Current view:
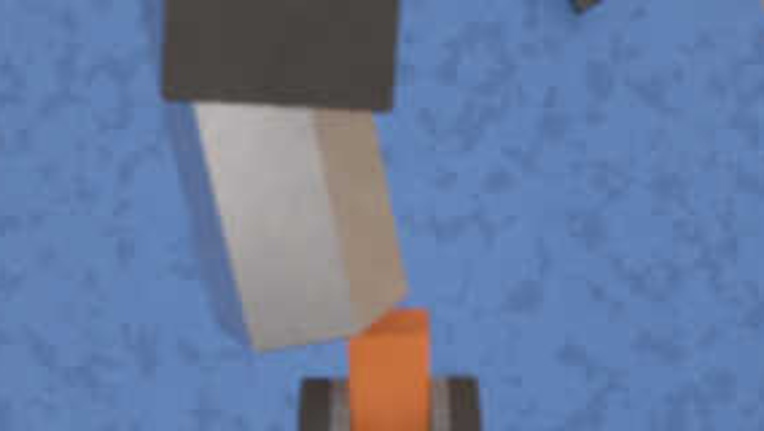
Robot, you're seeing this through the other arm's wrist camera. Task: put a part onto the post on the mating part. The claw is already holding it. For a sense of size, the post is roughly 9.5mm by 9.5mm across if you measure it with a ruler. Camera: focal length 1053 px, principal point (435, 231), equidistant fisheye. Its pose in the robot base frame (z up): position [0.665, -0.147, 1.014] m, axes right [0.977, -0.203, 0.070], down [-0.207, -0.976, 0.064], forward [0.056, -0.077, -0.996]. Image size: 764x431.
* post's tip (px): (388, 321)
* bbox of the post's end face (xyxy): [346, 307, 429, 336]
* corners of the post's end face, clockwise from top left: (349, 308), (426, 307), (429, 335), (346, 336)
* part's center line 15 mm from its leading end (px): (283, 189)
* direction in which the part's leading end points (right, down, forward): [0.18, 0.94, 0.28]
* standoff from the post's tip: 2 mm
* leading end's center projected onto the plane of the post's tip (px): (312, 331)
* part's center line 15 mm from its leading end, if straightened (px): (308, 186)
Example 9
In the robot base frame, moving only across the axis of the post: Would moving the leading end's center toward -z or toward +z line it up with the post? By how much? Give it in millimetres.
-z, 3 mm
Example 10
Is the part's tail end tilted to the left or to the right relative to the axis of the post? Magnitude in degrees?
left, 10°
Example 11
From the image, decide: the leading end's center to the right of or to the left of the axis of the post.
left
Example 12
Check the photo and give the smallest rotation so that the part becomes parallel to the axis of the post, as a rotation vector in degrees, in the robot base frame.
[-1, 2, -10]
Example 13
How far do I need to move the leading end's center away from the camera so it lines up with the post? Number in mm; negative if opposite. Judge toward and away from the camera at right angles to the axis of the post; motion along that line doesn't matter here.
3
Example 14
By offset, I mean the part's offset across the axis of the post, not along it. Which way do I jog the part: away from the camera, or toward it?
away
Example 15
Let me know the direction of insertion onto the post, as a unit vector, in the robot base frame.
[-0.19, -0.96, -0.20]
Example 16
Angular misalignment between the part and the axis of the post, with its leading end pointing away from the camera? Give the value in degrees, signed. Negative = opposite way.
1
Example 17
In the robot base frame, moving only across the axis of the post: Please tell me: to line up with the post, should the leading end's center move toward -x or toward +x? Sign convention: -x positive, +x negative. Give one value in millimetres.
-9
